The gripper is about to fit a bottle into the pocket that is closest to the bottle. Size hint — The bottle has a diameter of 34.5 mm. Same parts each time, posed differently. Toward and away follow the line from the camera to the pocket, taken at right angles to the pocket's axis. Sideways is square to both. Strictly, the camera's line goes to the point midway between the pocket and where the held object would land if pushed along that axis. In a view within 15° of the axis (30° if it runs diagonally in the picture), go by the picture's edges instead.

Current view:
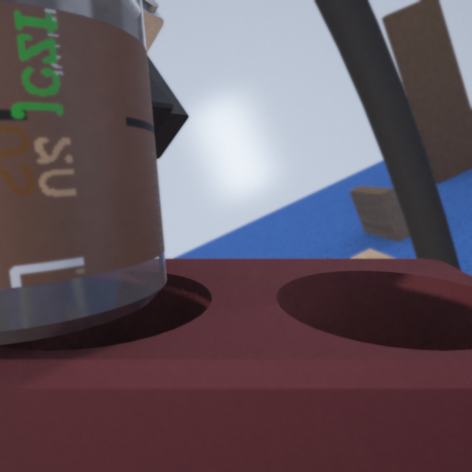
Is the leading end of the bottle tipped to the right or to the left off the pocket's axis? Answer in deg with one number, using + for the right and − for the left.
2
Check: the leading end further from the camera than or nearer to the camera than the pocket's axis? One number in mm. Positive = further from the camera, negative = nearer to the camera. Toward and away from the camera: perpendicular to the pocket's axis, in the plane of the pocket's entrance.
-4.7
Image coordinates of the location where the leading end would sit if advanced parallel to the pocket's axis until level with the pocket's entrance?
x=46, y=316

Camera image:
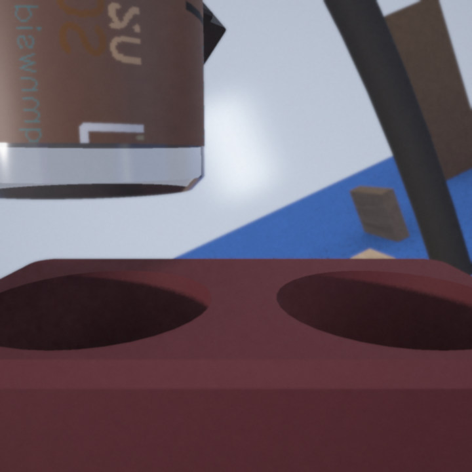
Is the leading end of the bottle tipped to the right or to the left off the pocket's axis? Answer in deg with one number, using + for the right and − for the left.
0
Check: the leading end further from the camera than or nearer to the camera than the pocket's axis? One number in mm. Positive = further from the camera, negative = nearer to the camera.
0.0
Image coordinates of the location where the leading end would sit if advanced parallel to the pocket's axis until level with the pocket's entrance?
x=97, y=300

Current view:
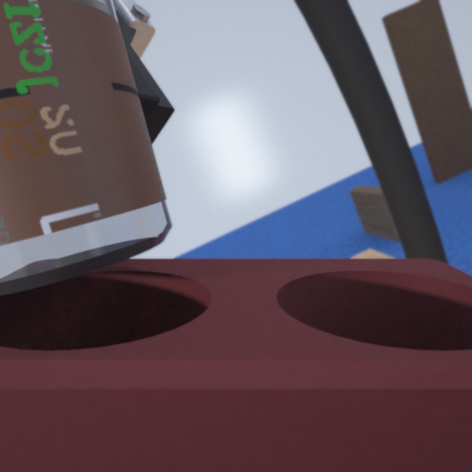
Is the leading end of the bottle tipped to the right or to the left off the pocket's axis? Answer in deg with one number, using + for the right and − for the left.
12
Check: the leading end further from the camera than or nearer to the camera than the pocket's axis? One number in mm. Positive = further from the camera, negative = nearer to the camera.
4.8
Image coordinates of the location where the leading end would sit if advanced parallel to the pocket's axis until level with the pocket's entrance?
x=75, y=293

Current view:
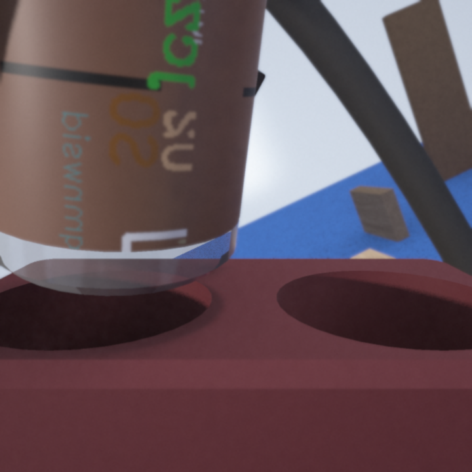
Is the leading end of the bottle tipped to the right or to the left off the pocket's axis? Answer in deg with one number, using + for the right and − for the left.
-3
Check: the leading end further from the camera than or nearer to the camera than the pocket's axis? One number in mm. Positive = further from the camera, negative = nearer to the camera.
-4.4
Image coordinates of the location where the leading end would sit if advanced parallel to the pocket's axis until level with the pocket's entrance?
x=121, y=307

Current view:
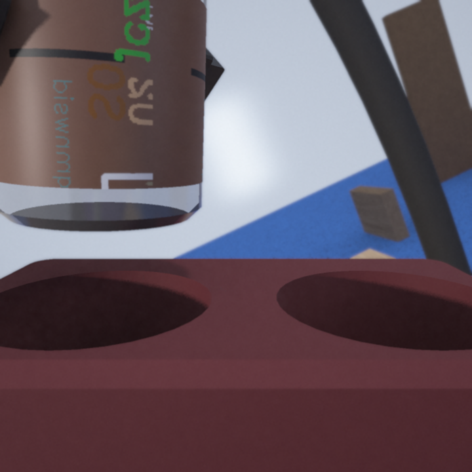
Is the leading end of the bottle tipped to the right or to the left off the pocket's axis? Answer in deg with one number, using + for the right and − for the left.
-2
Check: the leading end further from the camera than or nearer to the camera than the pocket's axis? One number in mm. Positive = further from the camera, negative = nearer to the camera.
10.7
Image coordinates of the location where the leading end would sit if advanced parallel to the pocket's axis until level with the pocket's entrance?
x=108, y=281

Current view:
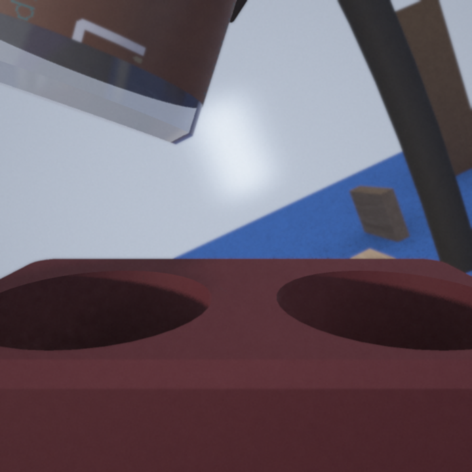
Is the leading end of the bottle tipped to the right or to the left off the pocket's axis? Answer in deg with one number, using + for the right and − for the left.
-18
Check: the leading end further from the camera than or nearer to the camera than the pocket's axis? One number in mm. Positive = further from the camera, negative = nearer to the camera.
-2.2
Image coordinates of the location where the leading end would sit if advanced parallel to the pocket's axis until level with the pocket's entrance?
x=84, y=306

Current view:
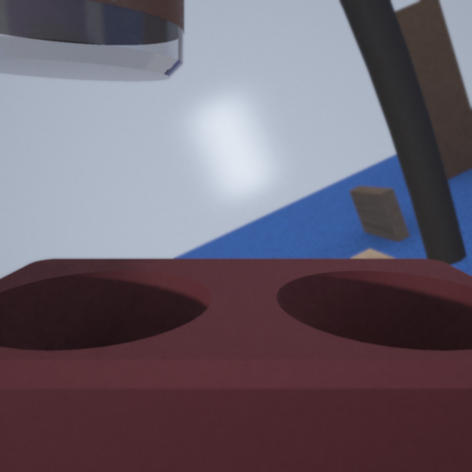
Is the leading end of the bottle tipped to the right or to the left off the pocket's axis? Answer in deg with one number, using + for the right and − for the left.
0
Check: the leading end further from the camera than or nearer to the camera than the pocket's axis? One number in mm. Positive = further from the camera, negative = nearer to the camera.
3.5
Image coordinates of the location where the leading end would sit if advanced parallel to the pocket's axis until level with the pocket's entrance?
x=82, y=295

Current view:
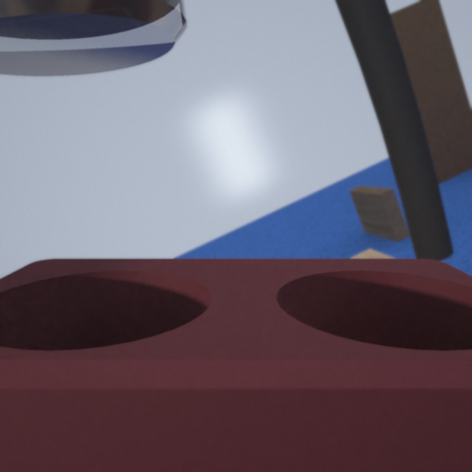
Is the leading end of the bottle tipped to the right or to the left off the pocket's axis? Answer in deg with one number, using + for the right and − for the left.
7
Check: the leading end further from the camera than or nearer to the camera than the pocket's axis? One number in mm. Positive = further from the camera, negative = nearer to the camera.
-1.5
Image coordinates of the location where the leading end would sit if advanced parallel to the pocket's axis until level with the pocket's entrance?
x=82, y=304
